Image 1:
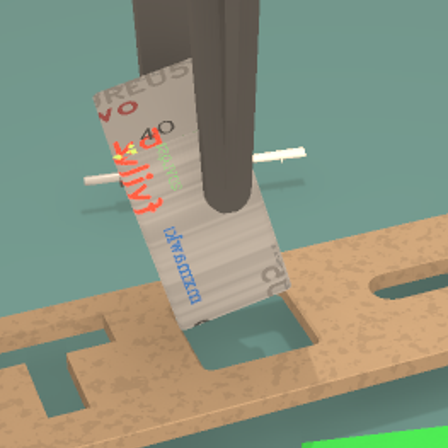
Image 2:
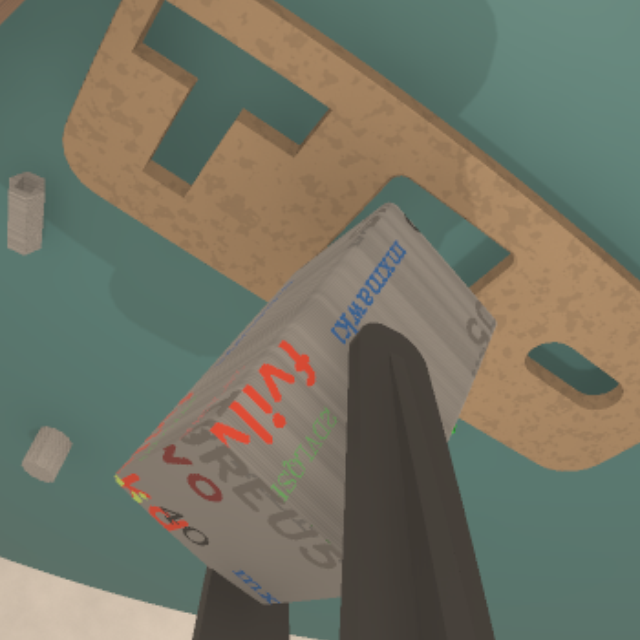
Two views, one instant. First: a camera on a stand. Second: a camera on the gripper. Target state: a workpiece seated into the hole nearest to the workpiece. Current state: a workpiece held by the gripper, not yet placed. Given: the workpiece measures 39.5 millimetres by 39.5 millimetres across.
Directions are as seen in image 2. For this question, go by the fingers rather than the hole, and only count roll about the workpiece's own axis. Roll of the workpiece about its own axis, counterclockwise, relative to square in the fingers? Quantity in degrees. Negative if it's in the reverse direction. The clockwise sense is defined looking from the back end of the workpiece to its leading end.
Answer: -14
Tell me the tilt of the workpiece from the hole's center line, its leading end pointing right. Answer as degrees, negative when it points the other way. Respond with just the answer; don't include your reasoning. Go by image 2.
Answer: 15
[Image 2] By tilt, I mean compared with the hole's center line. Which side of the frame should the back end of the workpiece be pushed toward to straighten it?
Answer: Right
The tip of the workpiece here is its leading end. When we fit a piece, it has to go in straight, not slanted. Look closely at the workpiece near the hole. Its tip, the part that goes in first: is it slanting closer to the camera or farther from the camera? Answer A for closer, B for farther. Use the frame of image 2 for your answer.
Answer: B
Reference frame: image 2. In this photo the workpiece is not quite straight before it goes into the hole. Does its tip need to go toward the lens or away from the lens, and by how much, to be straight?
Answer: Toward the lens, 5°
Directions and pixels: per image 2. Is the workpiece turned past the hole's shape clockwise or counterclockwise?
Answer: clockwise
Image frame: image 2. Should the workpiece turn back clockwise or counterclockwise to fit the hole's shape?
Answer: counterclockwise
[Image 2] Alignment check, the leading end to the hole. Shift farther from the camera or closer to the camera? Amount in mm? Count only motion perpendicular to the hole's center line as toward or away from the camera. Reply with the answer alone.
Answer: 4.9 mm farther
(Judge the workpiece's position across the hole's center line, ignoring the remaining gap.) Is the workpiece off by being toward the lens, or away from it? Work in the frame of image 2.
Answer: Toward the lens, 4.9 mm.
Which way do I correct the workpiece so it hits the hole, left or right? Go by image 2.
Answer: right
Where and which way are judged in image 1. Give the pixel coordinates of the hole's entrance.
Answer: (243, 322)
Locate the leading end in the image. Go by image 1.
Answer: (223, 273)
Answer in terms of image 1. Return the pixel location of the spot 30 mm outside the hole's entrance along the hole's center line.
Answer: (240, 248)
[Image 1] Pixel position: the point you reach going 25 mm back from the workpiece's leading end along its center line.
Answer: (203, 219)
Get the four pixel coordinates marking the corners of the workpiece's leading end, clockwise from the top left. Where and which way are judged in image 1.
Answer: (156, 260), (262, 219), (292, 287), (180, 331)
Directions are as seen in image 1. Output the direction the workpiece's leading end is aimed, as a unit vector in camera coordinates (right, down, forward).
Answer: [0.22, 0.80, 0.56]
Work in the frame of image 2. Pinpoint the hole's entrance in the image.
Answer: (412, 264)
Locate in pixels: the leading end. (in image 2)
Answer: (390, 299)
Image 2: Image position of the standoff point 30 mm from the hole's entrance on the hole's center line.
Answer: (399, 344)
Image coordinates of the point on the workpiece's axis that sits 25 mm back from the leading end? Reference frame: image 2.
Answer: (348, 362)
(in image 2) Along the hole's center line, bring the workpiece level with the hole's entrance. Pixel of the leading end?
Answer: (399, 248)
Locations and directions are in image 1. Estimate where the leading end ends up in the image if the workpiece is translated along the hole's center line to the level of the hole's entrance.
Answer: (225, 323)
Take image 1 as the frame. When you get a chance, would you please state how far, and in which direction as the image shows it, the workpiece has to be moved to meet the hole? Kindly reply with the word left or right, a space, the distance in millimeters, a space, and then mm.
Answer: right 6.4 mm
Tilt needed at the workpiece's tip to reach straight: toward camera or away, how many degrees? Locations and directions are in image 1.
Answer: Toward, 8°
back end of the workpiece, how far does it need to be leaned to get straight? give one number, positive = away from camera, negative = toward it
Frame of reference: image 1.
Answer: +8°
